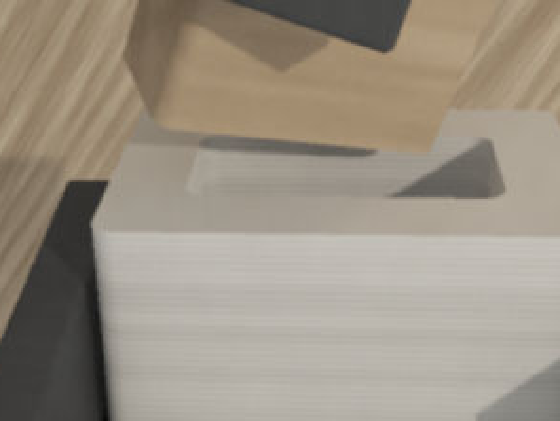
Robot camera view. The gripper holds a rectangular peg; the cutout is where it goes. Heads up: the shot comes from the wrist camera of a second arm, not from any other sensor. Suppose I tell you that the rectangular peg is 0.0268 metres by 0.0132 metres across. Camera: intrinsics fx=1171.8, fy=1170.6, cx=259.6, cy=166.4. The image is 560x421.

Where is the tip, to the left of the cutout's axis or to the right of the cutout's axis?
left
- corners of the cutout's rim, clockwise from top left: (202, 134), (490, 135), (508, 199), (183, 196)
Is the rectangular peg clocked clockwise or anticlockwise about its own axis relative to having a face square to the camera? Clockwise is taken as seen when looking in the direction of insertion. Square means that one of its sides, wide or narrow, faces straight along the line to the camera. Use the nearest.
anticlockwise
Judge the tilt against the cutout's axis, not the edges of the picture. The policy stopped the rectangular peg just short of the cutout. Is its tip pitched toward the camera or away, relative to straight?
Its tip is pitched away from the camera.
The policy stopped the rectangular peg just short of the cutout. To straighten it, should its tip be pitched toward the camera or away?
Its tip should be pitched toward the camera.
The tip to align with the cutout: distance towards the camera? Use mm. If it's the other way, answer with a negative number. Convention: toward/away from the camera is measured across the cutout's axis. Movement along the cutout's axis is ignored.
0.3
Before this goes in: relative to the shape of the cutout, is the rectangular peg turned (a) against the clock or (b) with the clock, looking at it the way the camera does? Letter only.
a
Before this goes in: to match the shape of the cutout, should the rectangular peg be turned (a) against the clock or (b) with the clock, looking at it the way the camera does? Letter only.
b
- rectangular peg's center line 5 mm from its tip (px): (295, 53)
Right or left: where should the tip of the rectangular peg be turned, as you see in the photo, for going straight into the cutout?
right
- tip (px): (278, 102)
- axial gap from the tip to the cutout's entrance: 6.0 mm
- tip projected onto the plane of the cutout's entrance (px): (279, 163)
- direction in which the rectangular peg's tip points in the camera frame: [-0.30, 0.83, 0.48]
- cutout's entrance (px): (344, 164)
